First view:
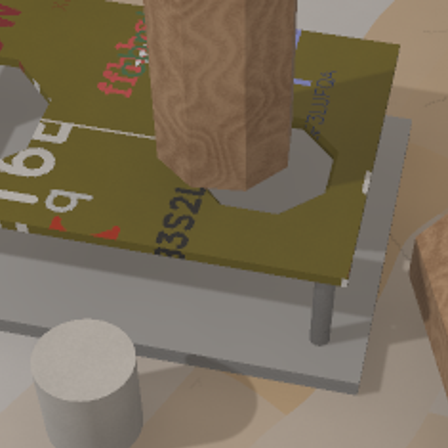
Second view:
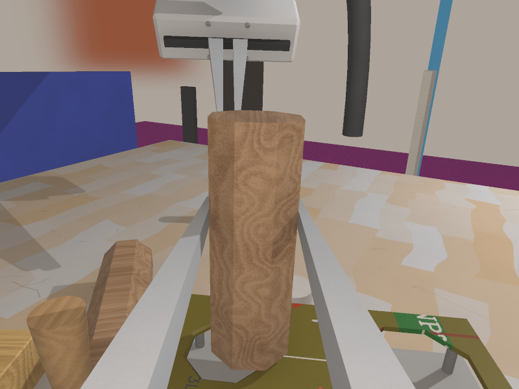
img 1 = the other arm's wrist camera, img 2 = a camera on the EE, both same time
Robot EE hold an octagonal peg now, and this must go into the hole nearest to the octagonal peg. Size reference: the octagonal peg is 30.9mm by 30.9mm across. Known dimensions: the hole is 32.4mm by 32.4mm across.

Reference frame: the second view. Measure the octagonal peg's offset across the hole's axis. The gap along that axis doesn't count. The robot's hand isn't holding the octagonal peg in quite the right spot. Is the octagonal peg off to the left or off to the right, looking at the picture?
It's off to the right.

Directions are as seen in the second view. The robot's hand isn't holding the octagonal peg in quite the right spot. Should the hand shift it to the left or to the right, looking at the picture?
It should shift it to the left.

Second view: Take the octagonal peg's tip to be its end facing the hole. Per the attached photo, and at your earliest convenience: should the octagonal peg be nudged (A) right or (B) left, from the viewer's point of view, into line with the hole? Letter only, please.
B
